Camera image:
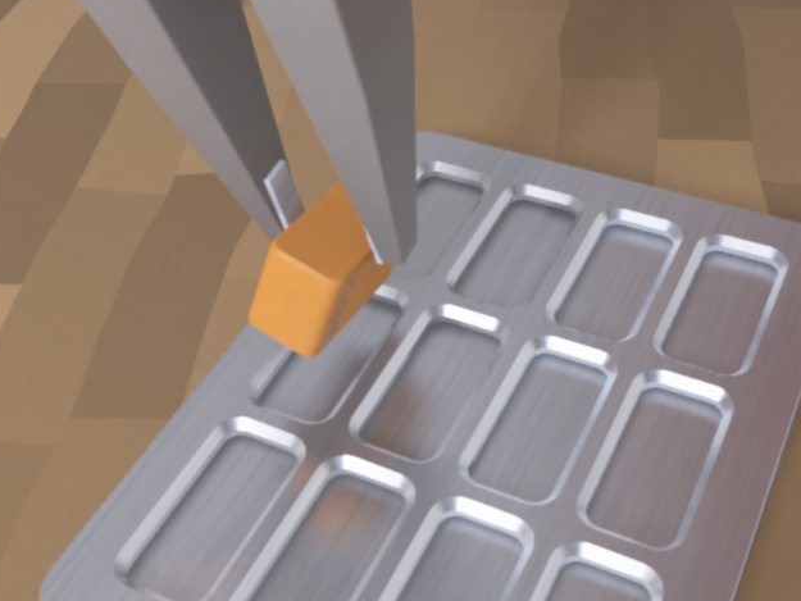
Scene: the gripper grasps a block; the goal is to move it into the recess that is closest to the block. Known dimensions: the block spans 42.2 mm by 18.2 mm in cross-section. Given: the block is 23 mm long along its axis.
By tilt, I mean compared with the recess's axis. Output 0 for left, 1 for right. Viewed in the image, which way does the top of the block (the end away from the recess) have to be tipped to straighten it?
0
